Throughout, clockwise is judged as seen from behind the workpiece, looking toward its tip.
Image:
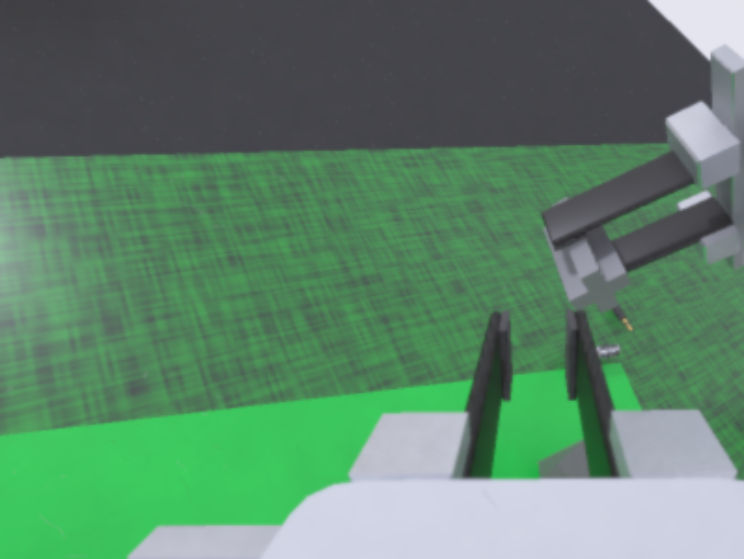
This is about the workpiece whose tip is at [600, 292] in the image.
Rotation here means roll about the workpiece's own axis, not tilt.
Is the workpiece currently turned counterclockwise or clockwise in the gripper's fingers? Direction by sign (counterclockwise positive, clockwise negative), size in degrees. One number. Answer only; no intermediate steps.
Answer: -6
